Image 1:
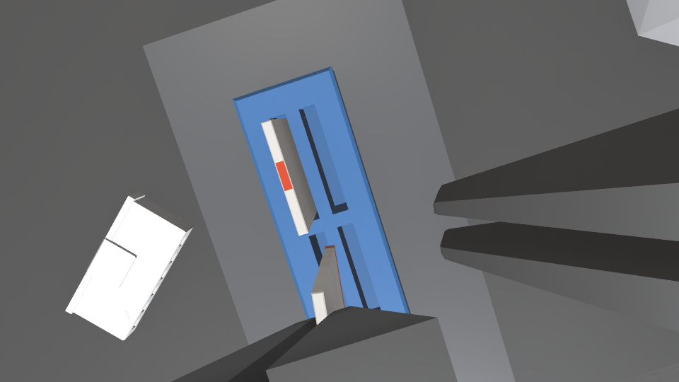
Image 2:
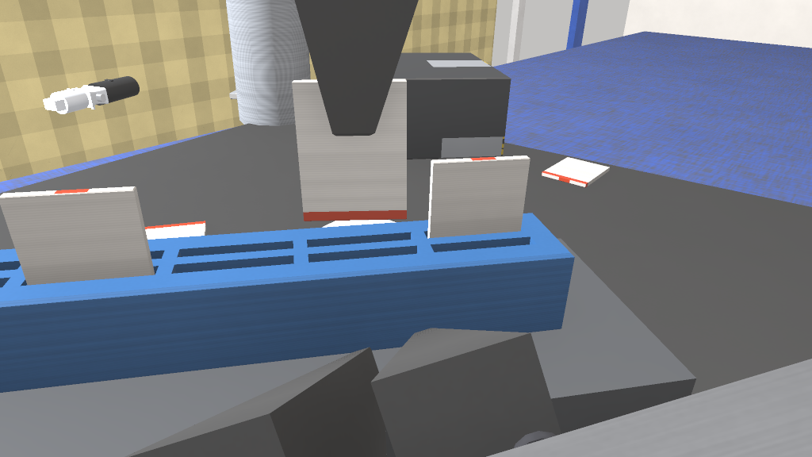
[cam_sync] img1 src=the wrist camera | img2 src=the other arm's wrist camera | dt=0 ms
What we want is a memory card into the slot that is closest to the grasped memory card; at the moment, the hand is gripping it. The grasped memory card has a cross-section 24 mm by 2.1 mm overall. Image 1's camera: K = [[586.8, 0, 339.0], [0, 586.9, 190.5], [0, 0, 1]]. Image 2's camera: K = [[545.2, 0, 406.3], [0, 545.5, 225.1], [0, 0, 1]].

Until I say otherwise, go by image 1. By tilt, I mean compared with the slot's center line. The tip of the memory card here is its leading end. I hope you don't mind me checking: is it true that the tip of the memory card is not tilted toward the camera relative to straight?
No
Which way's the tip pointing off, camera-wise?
Toward the camera.
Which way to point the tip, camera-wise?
Away from the camera.
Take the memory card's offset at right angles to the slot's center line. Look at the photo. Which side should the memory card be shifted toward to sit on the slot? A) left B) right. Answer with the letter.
A
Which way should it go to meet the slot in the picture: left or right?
Left
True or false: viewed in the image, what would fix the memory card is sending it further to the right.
False
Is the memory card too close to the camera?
No.
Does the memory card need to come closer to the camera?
Yes.
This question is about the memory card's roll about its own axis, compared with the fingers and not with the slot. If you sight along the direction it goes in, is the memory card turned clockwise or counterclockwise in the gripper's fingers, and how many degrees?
Clockwise, 9 degrees
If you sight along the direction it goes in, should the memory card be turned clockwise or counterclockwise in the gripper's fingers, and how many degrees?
Counterclockwise, 9 degrees
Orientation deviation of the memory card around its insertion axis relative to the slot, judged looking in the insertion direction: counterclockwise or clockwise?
clockwise
